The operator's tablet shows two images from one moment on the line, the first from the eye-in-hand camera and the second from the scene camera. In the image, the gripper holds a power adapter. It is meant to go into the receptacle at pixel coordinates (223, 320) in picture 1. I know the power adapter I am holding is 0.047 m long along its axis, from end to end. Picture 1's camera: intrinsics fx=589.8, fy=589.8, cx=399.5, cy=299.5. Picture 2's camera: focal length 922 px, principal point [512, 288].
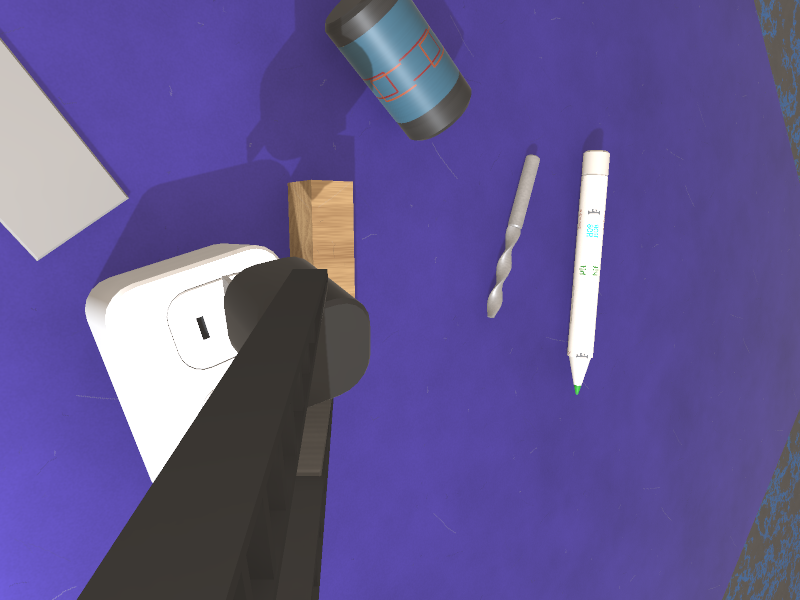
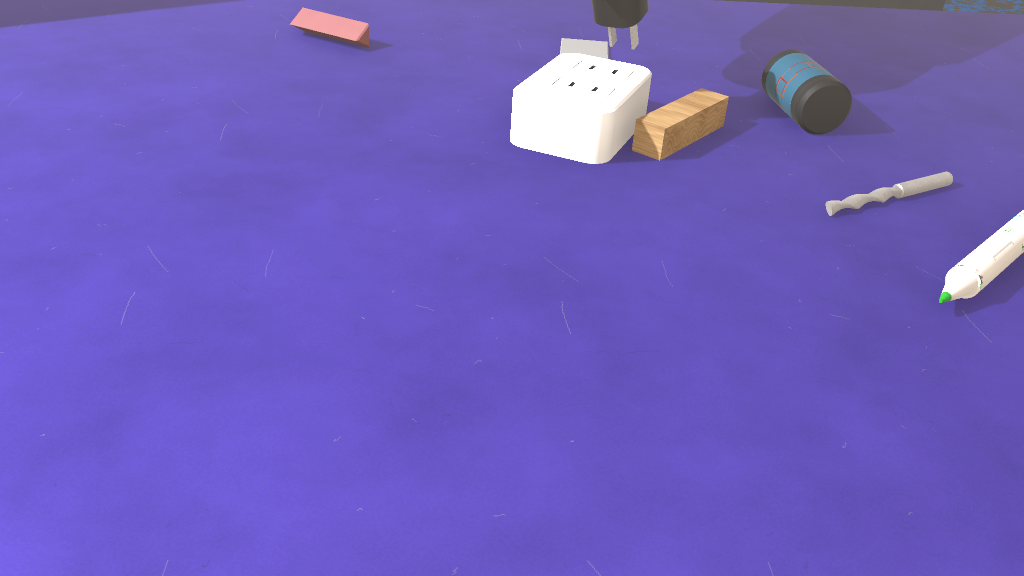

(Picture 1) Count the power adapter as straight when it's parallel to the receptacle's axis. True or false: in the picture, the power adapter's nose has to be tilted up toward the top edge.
False

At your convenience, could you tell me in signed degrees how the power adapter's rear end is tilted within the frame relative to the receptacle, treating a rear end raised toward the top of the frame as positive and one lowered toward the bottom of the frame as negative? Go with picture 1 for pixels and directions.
-18°

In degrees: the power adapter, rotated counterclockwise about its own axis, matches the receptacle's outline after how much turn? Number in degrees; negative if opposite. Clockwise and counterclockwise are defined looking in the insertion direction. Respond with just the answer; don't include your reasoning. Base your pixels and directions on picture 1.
4

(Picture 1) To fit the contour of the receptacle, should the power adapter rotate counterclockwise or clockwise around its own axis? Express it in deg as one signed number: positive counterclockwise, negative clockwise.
4

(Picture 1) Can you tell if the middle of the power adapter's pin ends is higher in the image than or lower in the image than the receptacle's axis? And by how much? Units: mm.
13 mm higher

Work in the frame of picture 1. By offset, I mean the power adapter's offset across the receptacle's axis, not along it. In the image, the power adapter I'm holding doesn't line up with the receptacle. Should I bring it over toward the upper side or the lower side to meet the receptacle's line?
lower
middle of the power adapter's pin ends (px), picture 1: [246, 279]
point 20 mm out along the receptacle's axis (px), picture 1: [251, 328]
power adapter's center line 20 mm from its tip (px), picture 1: [275, 308]
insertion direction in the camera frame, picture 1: [-0.62, -0.09, 0.78]
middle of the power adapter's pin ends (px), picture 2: [624, 45]
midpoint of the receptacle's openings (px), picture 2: [603, 69]
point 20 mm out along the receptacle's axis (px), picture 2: [607, 32]
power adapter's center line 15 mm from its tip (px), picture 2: [621, 20]
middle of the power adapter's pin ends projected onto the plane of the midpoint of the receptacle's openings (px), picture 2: [621, 65]
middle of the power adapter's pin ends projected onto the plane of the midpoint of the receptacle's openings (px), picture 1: [231, 277]

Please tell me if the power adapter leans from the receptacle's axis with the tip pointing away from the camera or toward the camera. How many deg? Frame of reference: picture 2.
15° away

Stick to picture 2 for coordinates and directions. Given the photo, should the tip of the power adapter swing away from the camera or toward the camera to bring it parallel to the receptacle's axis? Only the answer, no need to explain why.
toward
